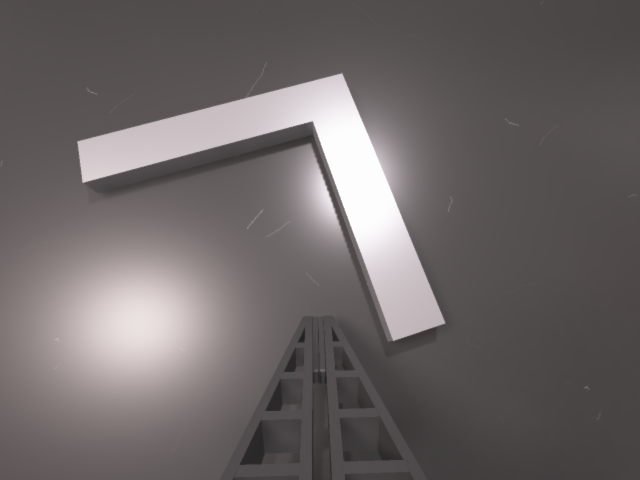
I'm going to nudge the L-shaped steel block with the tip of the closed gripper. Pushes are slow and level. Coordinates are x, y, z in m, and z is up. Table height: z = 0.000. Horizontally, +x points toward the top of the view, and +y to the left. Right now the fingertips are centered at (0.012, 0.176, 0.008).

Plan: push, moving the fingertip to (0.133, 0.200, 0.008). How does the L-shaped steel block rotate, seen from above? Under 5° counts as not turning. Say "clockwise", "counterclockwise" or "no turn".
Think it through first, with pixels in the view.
The push goes from (318, 321) to (274, 92).
In the view, it goes mostly up.
The center of mass is at (286, 168).
The push's line passes through the center of mass.
Pushing up, through the center of mass, slides it with almost no turn.
Answer: no turn
